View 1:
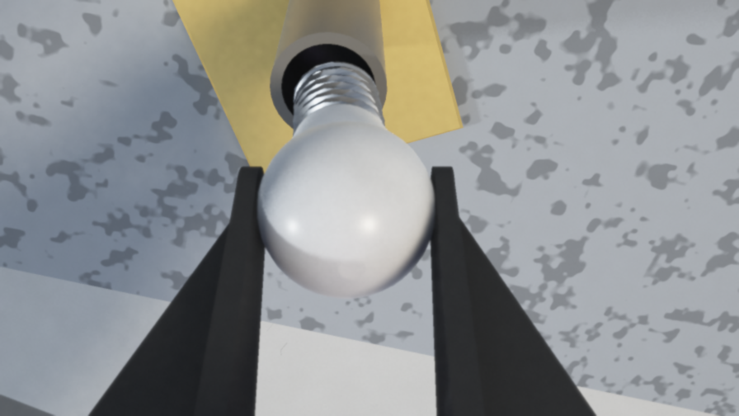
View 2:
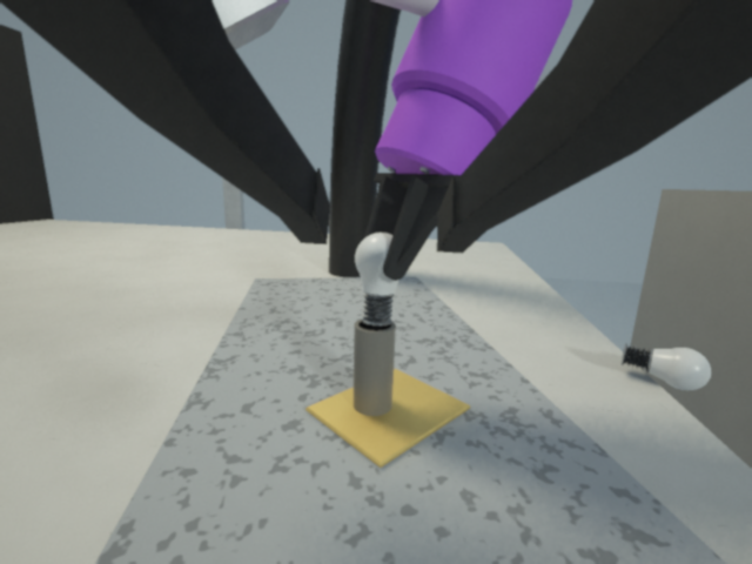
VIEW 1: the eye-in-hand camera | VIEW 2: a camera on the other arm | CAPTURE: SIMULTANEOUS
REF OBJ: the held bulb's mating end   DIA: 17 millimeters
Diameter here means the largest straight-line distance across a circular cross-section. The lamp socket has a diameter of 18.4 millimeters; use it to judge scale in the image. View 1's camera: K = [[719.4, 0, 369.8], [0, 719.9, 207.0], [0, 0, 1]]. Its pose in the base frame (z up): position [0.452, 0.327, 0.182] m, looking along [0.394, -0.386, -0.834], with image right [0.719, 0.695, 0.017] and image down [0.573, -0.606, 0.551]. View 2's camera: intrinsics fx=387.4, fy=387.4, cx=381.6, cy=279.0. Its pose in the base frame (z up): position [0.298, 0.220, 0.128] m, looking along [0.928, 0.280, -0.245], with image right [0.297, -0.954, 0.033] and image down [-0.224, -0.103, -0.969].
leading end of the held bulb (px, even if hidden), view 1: [336, 98]
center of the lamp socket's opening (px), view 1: [328, 89]
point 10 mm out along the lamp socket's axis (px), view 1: [326, 111]
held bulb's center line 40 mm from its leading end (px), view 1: [348, 230]
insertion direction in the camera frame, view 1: [-0.02, -0.55, 0.83]
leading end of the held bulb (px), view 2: [376, 321]
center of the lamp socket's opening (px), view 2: [375, 324]
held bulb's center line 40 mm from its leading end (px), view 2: [381, 249]
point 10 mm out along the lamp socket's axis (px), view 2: [375, 307]
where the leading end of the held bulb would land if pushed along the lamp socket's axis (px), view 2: [376, 323]
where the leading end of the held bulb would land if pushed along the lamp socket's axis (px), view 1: [336, 96]
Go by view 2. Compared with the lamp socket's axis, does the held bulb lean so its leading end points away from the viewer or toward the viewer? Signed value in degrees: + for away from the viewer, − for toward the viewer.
-5.4
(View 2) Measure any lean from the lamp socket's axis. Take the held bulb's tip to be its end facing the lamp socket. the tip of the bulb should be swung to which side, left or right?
right
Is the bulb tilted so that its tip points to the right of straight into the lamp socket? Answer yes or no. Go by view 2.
no
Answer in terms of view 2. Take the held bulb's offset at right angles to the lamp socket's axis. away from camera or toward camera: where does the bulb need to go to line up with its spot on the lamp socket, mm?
toward camera, 2.1 mm
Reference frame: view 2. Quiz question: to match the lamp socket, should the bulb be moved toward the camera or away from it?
Toward it
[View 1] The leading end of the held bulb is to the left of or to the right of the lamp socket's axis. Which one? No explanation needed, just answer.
right
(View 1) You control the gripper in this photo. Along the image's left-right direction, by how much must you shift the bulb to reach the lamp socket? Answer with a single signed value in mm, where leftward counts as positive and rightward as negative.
+1.6 mm
